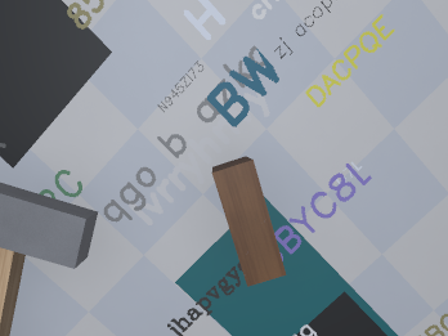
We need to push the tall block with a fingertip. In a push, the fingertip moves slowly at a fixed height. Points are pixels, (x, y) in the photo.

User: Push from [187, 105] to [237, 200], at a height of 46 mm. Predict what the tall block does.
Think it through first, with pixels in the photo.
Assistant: In the photo, it goes mostly down.
The center of mass is at [246, 216]. Projected to the push's height, it's at [248, 220].
The push's line passes through the center of mass.
Pushing down, through the center of mass, slides it with almost no turn.
Answer: It slides along with almost no turn.
